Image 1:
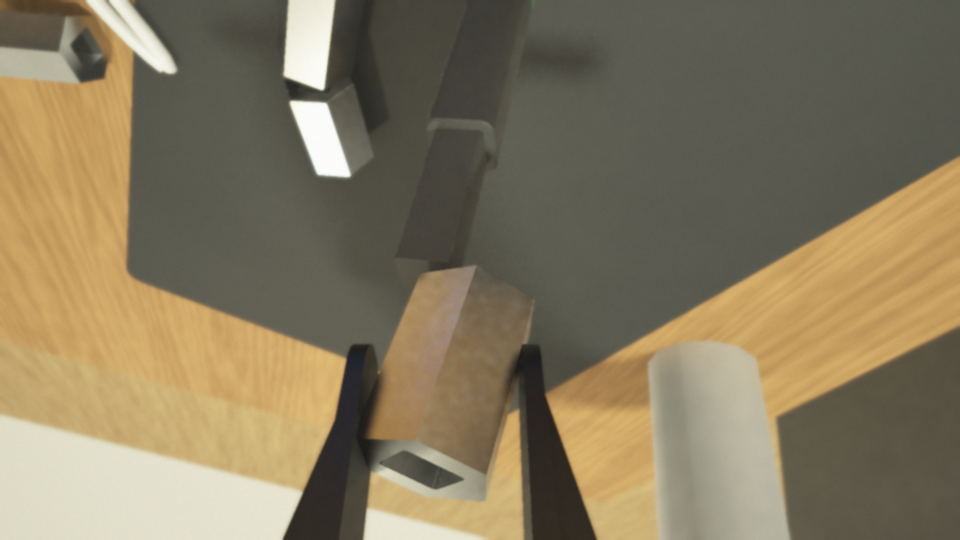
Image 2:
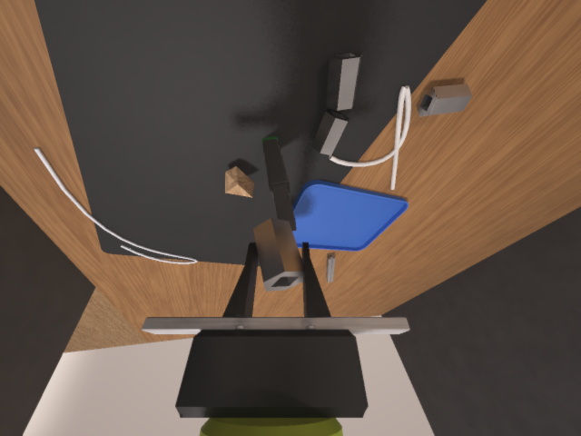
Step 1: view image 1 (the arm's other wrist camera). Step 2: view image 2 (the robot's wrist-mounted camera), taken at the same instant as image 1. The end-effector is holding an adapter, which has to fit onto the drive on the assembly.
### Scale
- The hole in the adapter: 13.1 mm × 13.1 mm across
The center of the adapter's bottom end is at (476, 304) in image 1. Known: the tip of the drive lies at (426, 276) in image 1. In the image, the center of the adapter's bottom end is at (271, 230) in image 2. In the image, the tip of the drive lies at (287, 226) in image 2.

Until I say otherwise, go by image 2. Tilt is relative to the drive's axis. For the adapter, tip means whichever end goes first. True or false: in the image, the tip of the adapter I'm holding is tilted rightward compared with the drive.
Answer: False
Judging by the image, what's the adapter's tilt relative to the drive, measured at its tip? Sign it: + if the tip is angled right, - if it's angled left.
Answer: -5°
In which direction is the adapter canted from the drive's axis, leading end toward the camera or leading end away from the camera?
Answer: toward
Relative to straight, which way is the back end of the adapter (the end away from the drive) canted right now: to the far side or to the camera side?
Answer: Far side
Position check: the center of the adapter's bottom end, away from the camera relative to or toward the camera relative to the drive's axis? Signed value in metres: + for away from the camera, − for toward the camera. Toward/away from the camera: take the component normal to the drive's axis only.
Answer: -0.0035
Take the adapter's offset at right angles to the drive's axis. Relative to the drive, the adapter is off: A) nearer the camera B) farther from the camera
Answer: A
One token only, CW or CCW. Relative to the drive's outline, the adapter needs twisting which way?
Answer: CCW
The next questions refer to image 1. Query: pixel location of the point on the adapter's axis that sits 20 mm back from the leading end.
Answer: (450, 382)
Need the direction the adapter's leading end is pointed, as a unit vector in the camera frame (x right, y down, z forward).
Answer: [0.26, -0.76, 0.59]
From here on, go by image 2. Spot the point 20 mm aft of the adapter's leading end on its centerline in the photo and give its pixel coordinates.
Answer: (278, 254)
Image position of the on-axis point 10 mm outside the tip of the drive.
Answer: (289, 237)
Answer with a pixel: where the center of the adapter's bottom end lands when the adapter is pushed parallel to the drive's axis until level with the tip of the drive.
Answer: (271, 226)
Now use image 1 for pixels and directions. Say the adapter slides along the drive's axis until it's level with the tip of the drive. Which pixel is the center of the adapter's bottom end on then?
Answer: (479, 291)
